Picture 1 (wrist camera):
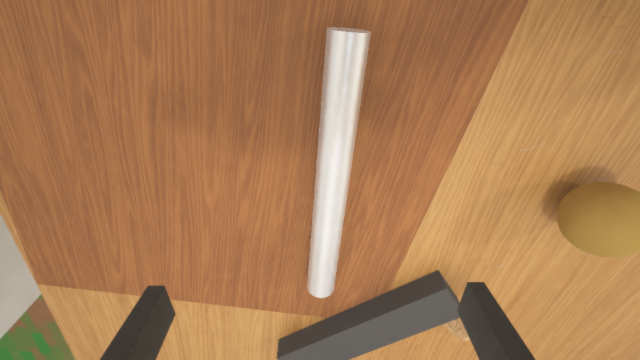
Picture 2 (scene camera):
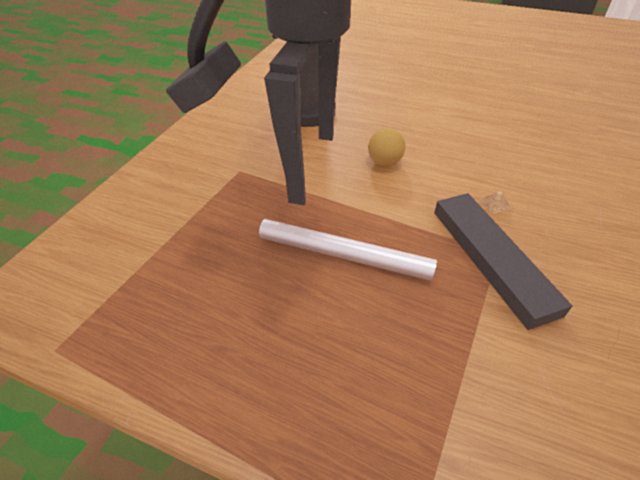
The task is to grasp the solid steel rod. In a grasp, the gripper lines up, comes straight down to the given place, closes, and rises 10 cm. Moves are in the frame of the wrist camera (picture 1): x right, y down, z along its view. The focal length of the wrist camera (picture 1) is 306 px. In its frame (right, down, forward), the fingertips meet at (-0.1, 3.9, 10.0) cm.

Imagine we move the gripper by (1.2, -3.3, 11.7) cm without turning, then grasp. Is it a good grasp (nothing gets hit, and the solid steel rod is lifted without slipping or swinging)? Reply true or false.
true
